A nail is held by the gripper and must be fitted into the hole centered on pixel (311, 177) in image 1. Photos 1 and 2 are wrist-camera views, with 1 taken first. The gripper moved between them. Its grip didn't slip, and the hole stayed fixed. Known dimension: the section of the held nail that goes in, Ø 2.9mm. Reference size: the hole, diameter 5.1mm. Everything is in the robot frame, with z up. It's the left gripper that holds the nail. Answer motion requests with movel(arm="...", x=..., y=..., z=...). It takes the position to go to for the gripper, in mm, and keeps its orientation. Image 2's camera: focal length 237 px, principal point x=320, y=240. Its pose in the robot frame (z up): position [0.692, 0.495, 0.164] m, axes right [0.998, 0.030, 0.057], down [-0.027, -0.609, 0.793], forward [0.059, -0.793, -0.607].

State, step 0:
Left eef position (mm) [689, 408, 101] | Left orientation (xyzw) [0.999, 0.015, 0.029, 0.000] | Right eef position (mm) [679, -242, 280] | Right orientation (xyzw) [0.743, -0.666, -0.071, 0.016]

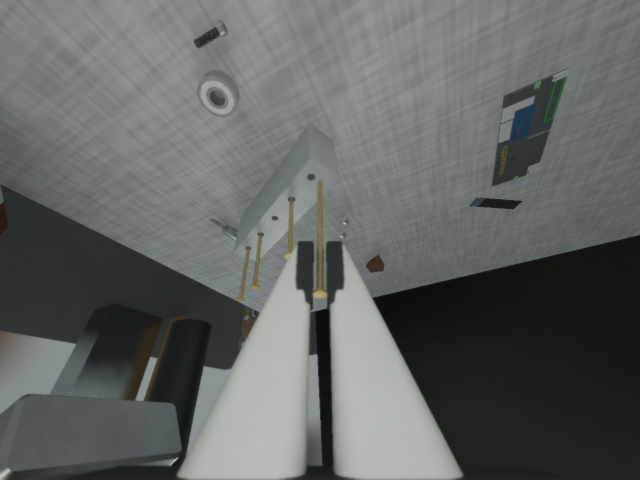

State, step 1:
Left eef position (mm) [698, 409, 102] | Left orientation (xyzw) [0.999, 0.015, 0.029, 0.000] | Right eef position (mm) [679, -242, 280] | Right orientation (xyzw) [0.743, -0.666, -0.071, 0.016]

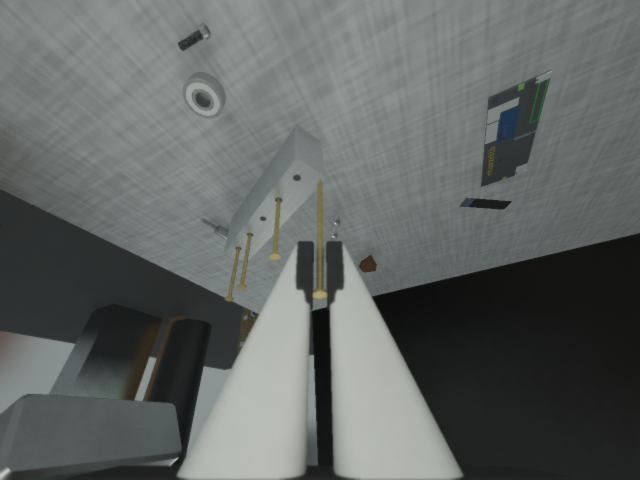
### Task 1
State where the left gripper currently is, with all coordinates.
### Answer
[698, 409, 102]

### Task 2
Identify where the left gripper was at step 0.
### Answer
[689, 408, 101]
